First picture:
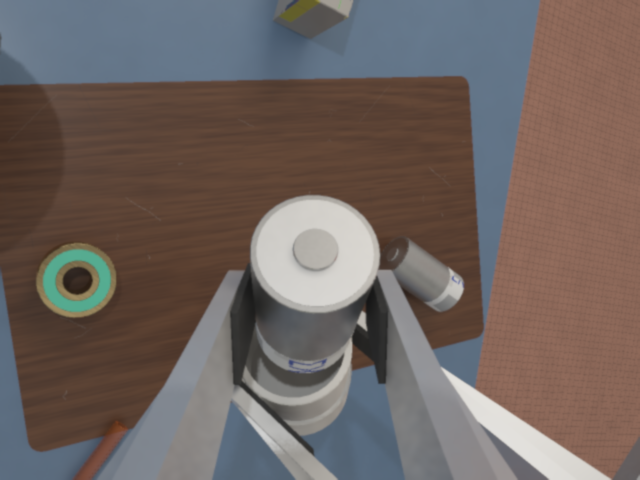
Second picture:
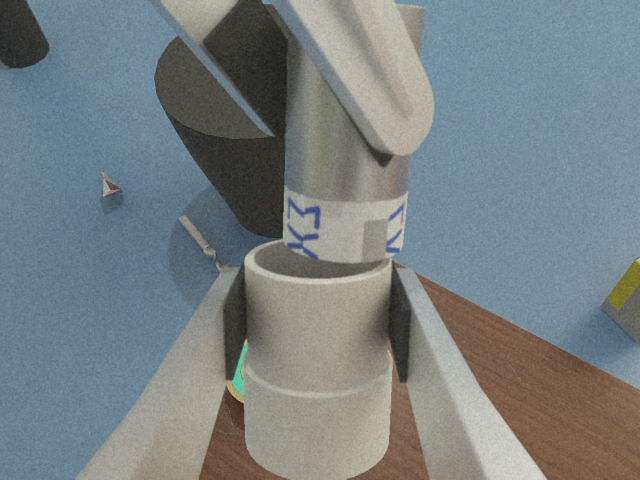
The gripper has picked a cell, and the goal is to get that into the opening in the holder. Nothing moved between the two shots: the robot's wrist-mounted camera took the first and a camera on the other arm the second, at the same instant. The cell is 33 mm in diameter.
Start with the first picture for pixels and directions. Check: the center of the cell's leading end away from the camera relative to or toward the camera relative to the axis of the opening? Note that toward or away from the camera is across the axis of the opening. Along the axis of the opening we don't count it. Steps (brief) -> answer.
The first picture: leading end at (304, 325), opening at (293, 345)
The second picture: leading end at (342, 241), opening at (318, 256)
Let g be the gap along the axis, d the offset away from the first picture's camera, and s the offset to the right in the first picture
s ≈ 4.1 mm
In the first picture it looks 6.3 mm out along the axis: 0.29 g + 0.96 d - 0.03 s = 6.3
In the second picture it looks 4.2 mm out along the axis: 0.95 g + 0.23 d - 0.21 s = 4.2
Solving: g = 4.0 mm, d = 5.5 mm
Final answer: away
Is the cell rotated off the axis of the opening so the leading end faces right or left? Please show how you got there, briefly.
Leading end at (304, 325)
50 mm back along its center line: (312, 268)
If it were straight, that would be at (300, 266)
The difference has a component of 12.0 px right
At about 3.71 px/mm, that's 12.0 / 3.71 = 3.2 mm
Its tail end leans asin(3.2 / 50) = 4° that way, so its leading end points left
Final answer: left
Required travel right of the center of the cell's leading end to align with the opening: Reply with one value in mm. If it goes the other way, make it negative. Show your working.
Leading end at (304, 325), opening at (293, 345)
Gap along the axis ≈ 4.0 mm
Pushed straight in, it lands at (304, 329)
Its miss has a component of 11.7 px right
Scale that way ≈ 2.86 px/mm
Offset = 11.7 / 2.86 = 4.1 mm
Final answer: -4.1
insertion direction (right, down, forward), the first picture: [0.00, 0.45, 0.89]
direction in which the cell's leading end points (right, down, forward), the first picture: [-0.07, 0.44, 0.89]
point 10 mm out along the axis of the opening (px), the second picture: (318, 221)
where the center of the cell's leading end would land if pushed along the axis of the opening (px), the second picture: (342, 255)
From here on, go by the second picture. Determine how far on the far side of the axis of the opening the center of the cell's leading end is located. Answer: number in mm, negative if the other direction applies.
1.4
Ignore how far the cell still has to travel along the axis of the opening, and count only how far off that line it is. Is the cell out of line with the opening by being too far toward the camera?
No
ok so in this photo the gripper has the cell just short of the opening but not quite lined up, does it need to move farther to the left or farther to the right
farther to the left
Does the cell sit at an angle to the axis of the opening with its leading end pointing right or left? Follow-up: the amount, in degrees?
left, 2°
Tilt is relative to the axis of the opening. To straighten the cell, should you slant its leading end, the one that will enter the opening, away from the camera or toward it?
toward
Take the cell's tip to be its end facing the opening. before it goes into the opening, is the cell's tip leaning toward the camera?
no
